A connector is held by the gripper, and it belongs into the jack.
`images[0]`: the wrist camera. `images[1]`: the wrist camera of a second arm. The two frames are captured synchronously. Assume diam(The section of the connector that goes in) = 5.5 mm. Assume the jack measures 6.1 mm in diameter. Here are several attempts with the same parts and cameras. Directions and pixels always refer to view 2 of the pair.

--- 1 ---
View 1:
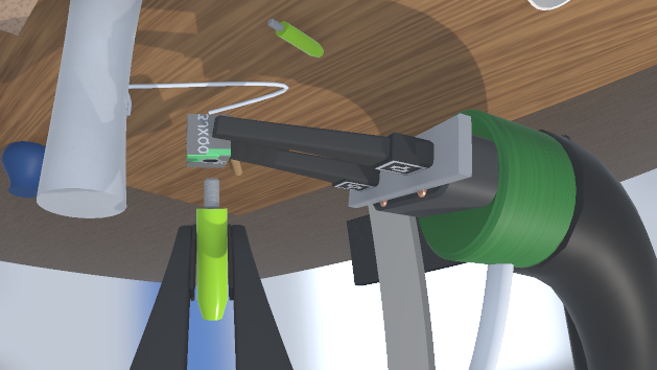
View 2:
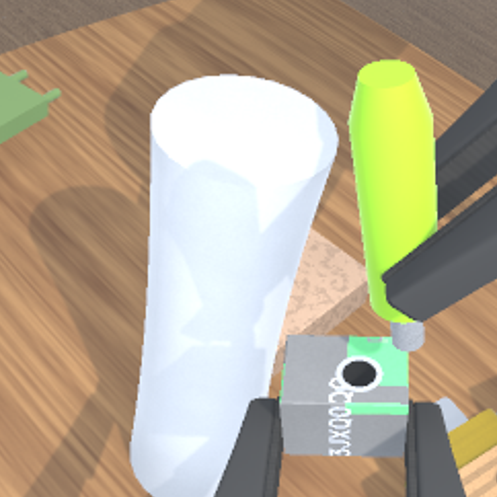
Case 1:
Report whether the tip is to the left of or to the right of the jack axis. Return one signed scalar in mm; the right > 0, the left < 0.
+8
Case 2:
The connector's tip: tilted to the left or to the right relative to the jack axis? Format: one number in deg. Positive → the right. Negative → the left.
+6
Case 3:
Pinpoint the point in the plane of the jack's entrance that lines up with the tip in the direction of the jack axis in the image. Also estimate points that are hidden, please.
[405, 374]

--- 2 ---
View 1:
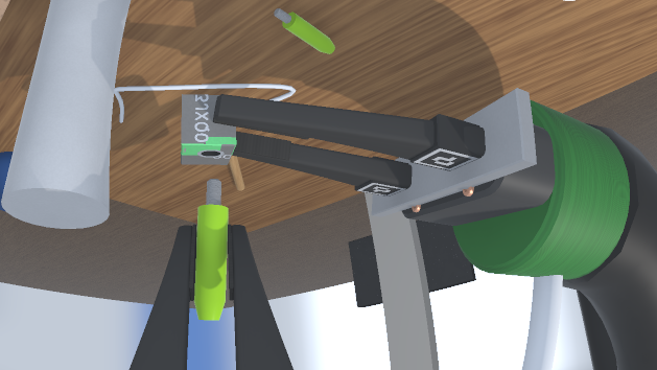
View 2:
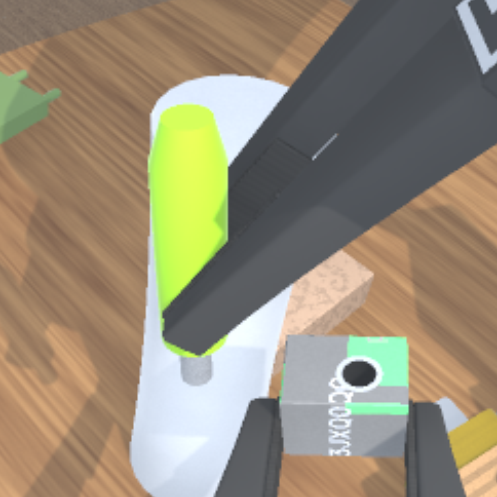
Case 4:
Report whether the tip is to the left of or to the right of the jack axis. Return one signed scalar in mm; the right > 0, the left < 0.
-29
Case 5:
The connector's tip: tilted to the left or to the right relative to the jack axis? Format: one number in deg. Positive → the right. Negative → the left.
-6
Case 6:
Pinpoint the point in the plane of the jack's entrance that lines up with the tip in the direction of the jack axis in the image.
[198, 384]

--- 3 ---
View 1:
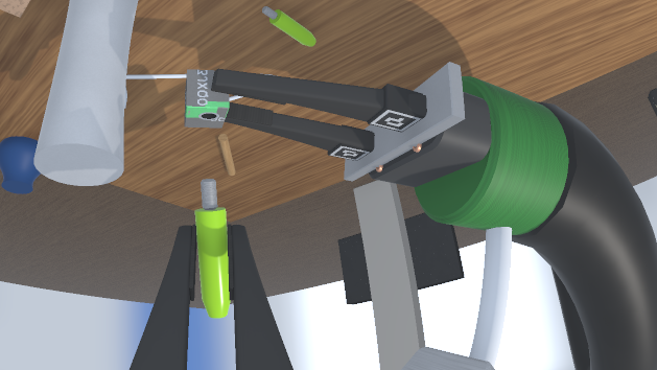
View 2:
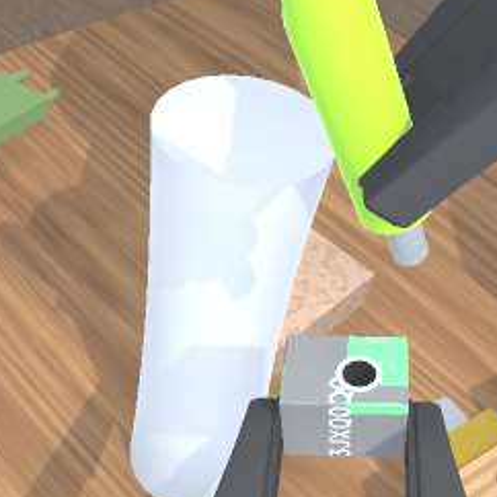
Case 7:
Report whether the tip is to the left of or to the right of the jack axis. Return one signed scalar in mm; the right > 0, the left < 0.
+8
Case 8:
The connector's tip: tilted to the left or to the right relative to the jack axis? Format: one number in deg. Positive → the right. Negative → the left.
+16
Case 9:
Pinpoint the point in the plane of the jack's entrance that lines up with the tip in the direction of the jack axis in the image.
[402, 369]

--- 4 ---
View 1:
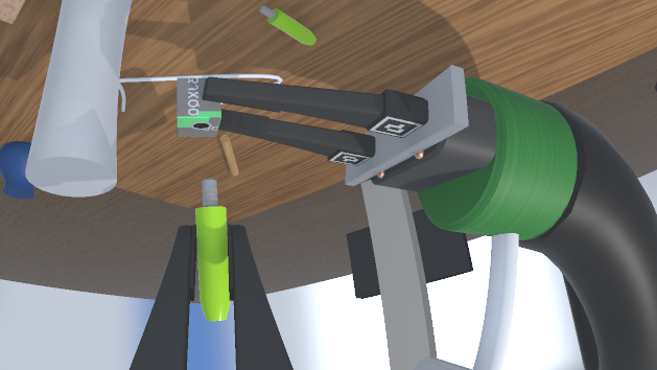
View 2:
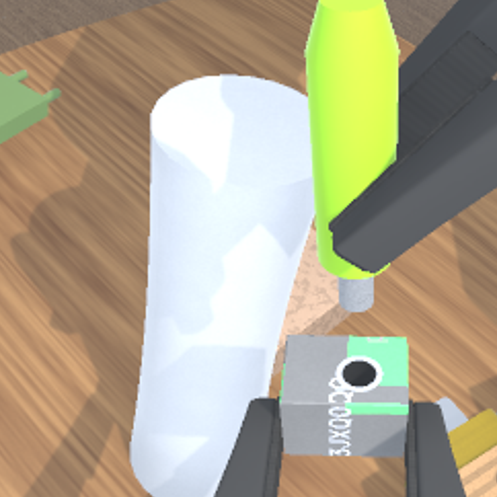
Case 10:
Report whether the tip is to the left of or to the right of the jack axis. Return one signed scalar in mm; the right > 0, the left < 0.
-1
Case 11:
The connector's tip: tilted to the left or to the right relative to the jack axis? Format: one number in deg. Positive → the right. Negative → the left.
+1
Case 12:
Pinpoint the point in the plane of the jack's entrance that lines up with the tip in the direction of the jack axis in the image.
[355, 385]
